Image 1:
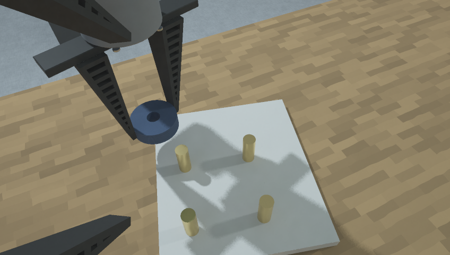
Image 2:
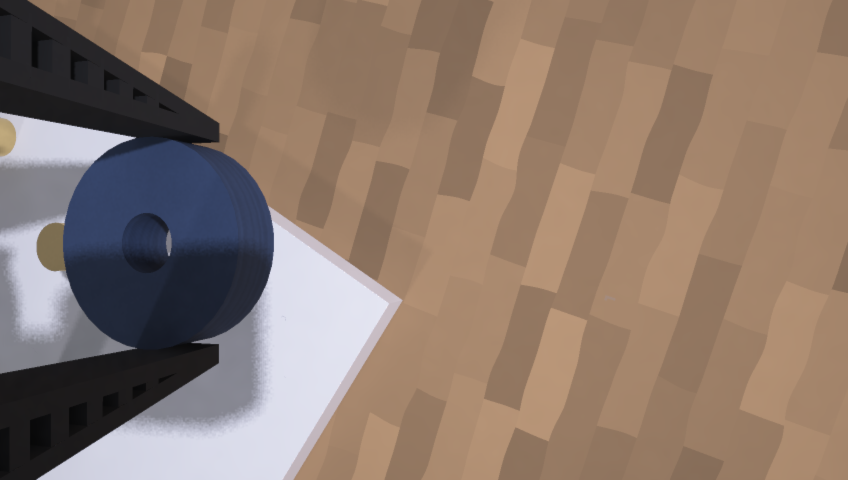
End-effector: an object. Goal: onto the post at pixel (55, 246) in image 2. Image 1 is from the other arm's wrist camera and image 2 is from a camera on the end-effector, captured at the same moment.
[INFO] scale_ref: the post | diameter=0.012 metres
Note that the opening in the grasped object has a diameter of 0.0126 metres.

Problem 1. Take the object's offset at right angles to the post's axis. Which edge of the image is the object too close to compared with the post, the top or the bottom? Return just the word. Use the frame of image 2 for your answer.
top
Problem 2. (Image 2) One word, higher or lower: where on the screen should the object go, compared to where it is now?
lower
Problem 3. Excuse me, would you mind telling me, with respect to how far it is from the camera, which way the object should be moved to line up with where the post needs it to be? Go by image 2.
Farther from the camera
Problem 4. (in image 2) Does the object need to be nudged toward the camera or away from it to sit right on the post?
Away from it
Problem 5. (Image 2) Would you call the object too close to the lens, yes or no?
Yes
